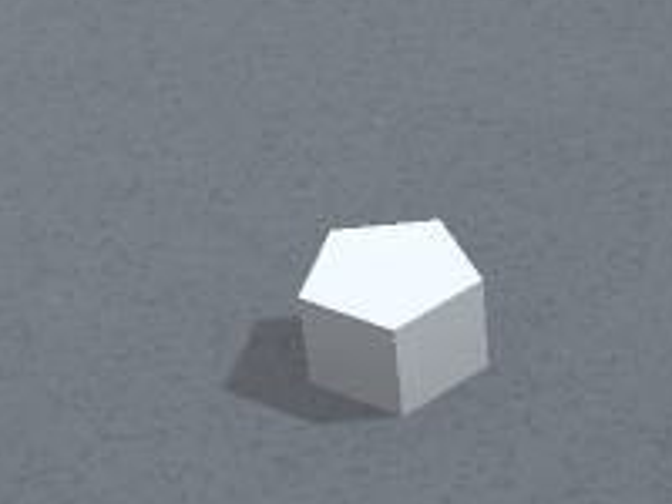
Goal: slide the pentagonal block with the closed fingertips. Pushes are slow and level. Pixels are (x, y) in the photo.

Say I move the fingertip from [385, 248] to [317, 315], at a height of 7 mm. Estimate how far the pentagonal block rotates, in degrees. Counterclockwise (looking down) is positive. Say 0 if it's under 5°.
33
